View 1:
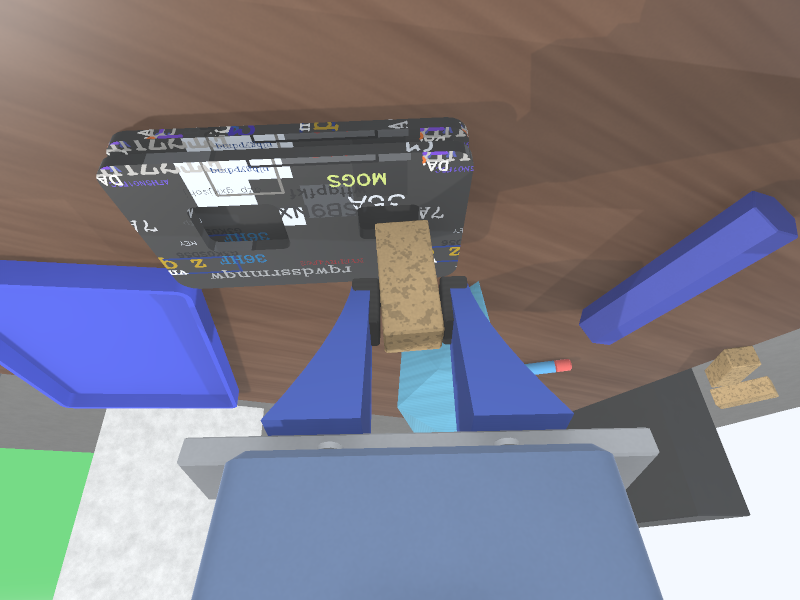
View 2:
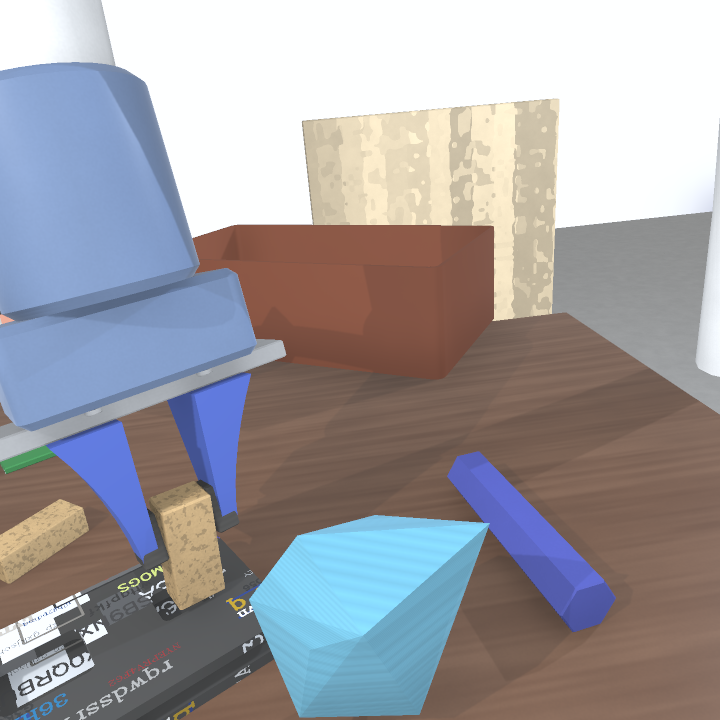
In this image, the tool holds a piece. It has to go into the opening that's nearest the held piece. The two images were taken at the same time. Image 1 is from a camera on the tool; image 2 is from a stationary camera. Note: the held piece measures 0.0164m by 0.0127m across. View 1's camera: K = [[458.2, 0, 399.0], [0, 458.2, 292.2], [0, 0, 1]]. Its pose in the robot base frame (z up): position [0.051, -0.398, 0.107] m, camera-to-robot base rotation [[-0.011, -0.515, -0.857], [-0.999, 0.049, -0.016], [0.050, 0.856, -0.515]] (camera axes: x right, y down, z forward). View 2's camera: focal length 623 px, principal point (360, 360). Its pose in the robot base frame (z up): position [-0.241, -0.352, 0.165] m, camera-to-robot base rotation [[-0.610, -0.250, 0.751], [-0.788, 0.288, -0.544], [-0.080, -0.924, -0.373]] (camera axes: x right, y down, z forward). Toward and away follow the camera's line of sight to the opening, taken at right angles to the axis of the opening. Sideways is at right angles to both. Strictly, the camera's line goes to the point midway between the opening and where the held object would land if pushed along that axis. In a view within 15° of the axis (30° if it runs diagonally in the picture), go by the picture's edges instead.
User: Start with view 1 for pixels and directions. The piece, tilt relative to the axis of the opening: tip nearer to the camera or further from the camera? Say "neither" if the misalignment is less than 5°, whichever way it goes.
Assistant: neither
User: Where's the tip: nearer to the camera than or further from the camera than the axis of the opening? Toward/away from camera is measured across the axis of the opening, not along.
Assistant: Further
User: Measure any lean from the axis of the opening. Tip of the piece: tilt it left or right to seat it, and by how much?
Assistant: Right by 2°
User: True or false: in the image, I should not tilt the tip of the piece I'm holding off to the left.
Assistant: True
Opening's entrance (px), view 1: (388, 222)
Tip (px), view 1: (401, 233)
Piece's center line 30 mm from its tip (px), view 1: (410, 315)
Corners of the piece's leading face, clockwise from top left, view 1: (376, 223), (425, 219), (424, 242), (378, 245)
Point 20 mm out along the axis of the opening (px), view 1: (391, 275)
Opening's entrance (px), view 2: (183, 595)
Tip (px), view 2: (196, 590)
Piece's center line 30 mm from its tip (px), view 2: (183, 517)
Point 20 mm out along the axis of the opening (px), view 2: (172, 549)
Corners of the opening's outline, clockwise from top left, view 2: (148, 597), (199, 571), (218, 594), (165, 623)
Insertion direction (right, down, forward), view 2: [0.08, 0.92, 0.37]
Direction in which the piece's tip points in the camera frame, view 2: [0.05, 0.93, 0.35]
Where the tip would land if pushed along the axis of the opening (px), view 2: (197, 595)
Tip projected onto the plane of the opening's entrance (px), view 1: (401, 228)
